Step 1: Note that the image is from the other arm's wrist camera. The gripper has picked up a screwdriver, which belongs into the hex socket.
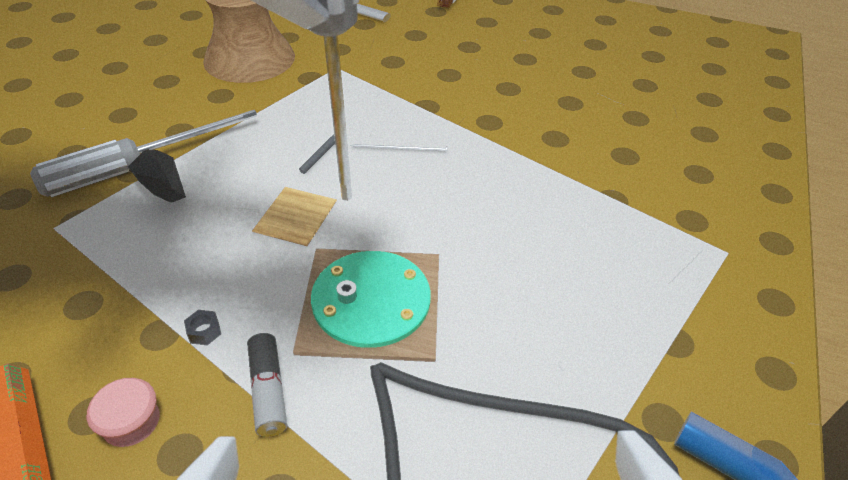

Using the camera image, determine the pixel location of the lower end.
[346, 197]
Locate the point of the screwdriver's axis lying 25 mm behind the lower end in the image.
[342, 155]
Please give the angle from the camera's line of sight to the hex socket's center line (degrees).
40
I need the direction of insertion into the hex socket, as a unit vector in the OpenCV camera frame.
[-0.02, 0.70, 0.71]
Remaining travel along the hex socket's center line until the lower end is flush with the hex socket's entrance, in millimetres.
69.4 mm
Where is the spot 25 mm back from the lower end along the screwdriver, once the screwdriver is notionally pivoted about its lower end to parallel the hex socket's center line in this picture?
[342, 152]
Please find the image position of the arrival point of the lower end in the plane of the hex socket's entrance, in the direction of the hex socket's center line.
[355, 296]
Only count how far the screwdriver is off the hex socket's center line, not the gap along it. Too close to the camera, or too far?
Too close.
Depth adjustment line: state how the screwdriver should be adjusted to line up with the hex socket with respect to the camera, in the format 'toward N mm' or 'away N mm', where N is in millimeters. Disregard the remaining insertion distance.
away 6.4 mm
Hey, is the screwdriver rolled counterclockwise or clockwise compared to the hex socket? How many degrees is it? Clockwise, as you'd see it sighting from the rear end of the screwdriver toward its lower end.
Hard to tell from this view: somewhere between 25° clockwise and 8° counterclockwise. A closer look or another angle would help.
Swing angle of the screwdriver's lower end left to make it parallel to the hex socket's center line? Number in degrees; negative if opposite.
1
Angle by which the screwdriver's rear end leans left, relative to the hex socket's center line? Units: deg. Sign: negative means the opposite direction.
1
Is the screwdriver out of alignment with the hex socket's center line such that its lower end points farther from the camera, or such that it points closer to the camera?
farther
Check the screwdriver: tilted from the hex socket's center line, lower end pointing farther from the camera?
yes
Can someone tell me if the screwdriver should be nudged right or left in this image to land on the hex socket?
It should be nudged left.
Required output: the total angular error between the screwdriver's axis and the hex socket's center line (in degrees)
3
